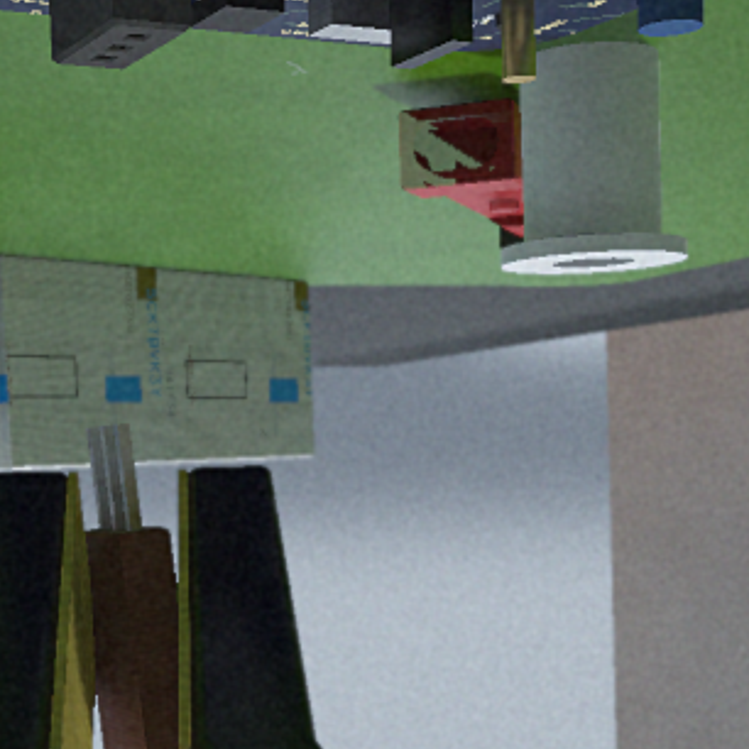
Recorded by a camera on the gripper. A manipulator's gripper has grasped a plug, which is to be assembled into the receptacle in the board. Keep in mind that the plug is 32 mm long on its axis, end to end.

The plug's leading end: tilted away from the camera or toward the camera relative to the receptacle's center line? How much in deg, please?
Toward, 1°
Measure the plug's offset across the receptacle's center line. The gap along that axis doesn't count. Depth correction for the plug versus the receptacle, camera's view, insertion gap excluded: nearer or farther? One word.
nearer
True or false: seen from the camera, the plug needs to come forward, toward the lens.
True
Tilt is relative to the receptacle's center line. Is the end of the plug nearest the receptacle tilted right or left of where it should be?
left
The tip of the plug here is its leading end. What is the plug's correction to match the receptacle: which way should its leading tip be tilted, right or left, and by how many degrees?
Right, 5 degrees
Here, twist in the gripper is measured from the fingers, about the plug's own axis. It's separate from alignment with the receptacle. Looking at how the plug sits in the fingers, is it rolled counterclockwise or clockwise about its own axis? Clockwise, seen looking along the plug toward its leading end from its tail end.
Clockwise
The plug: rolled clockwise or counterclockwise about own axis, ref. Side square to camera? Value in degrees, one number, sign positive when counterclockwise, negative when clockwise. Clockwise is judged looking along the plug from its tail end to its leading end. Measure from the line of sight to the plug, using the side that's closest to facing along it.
-19
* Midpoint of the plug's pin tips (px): (107, 425)
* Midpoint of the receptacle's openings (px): (119, 48)
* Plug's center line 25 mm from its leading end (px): (144, 715)
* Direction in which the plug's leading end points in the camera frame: [-0.12, -0.99, -0.11]
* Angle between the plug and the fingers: 51°
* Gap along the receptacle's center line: 29.8 mm
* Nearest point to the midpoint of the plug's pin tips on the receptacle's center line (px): (137, 423)
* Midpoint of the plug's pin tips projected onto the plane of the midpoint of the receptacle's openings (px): (89, 65)
